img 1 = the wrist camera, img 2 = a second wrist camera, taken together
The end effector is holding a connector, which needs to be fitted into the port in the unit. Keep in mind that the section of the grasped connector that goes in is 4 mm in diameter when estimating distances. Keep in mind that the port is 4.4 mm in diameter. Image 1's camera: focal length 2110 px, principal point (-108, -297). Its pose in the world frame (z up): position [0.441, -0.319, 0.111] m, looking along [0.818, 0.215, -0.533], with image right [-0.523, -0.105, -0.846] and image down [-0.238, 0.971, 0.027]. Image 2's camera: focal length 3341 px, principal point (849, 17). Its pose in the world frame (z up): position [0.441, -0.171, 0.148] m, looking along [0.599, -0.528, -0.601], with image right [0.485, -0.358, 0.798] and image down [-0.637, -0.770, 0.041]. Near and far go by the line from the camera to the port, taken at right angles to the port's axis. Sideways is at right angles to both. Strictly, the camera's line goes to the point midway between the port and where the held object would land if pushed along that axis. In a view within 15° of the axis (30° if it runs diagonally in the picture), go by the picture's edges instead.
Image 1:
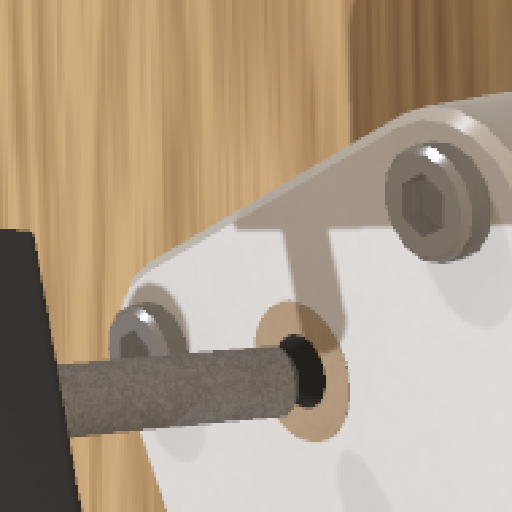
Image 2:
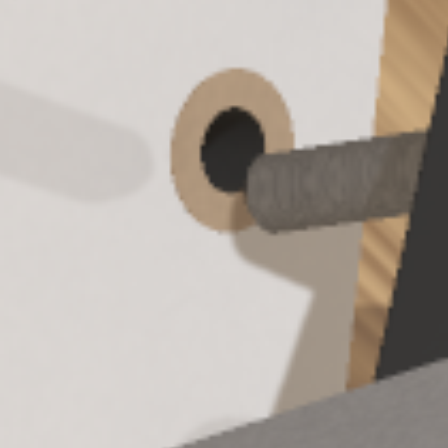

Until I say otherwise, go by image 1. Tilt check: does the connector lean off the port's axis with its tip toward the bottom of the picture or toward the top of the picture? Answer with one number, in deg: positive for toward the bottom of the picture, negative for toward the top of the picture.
8

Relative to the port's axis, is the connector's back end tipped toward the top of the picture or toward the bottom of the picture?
up

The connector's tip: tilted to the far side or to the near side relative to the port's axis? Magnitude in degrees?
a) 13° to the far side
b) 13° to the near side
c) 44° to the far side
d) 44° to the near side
b

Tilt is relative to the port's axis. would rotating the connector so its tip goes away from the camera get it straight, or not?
yes

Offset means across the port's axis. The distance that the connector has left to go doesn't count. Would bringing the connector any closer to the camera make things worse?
Yes
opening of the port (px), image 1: (301, 371)
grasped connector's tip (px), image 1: (288, 380)
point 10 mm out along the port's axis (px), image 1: (173, 404)
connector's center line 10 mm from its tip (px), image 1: (132, 394)
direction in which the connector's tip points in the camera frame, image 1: [0.95, 0.01, 0.30]
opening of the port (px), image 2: (233, 150)
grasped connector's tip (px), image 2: (261, 195)
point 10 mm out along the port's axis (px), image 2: (374, 163)
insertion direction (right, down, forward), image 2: [-0.80, -0.04, 0.60]
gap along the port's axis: 3 mm
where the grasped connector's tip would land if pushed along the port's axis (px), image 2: (220, 191)
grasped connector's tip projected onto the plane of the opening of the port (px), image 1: (325, 370)
